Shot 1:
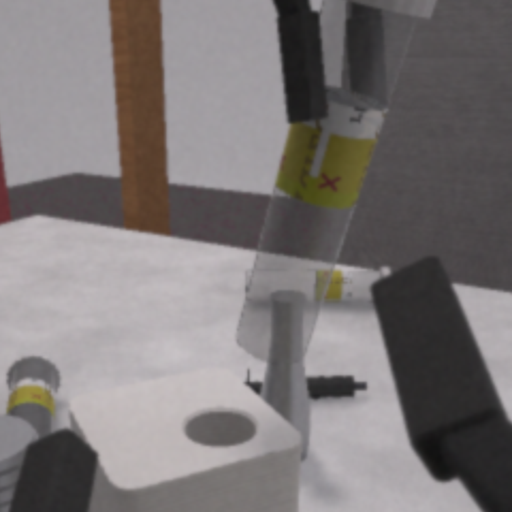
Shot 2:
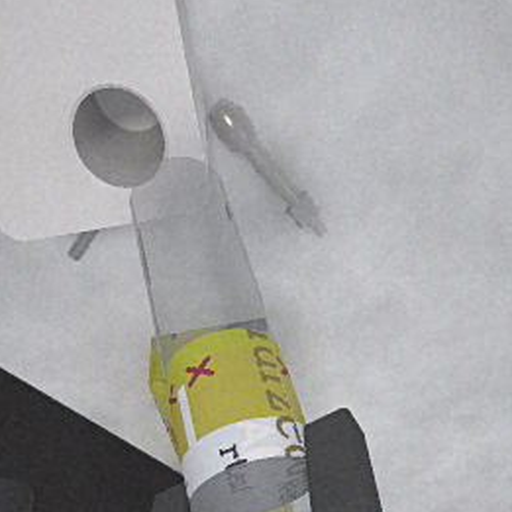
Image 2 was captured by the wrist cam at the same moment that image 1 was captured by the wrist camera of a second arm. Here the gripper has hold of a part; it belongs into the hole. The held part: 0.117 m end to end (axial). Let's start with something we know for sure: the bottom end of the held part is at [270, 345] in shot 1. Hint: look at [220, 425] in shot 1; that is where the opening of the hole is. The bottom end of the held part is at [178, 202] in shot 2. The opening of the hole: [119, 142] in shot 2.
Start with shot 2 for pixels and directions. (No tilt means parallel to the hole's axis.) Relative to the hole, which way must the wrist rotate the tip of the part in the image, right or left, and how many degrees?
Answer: Right, 12 degrees
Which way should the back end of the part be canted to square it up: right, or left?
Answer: It should be canted left.
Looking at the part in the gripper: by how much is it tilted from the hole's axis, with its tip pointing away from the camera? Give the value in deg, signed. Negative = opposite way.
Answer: -8
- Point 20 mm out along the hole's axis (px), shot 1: [220, 378]
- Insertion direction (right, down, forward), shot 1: [0.01, 0.90, 0.43]
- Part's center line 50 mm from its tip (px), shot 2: [216, 343]
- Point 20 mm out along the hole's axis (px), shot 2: [112, 170]
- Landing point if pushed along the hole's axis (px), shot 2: [179, 155]
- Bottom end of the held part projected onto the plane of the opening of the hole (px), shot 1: [268, 423]
